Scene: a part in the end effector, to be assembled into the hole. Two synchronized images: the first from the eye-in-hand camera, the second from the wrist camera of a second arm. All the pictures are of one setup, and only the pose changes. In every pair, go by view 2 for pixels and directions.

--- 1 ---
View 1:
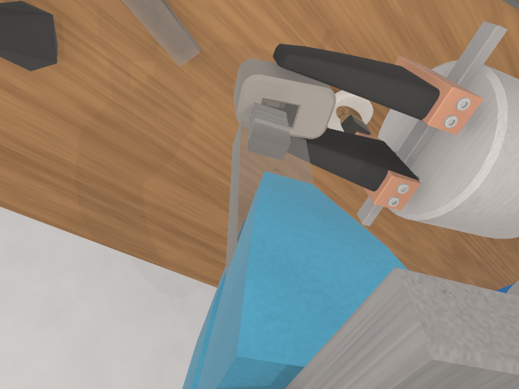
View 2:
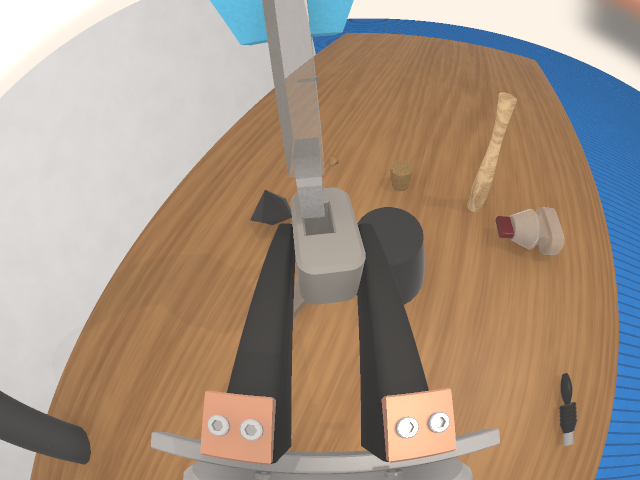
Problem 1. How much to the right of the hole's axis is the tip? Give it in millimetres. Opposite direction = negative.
-1
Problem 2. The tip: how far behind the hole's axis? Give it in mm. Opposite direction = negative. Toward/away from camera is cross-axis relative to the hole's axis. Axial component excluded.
5
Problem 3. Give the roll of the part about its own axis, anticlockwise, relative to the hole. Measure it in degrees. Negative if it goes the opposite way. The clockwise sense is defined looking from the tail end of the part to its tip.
-5.7
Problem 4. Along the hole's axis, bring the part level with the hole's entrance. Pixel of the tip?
(313, 208)

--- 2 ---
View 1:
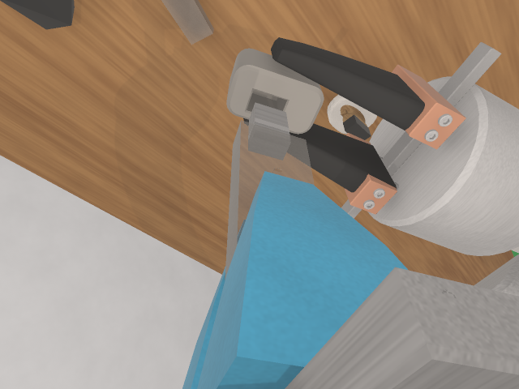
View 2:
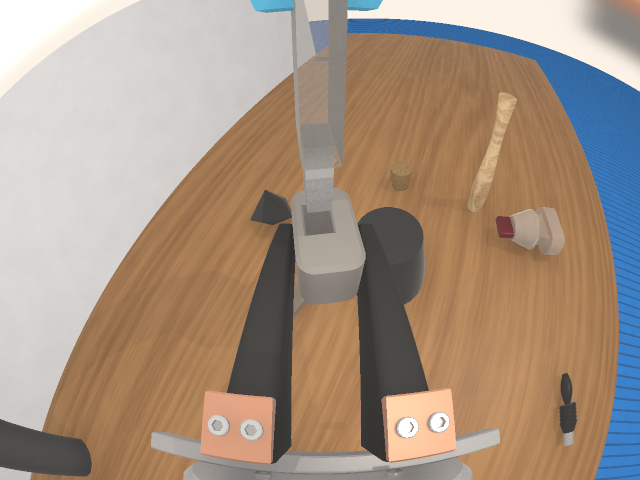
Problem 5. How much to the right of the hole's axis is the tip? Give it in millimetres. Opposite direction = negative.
0
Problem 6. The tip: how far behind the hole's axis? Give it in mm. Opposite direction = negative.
0
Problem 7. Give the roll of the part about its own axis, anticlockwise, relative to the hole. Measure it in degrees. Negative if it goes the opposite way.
0.0
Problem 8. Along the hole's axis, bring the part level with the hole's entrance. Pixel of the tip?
(317, 216)
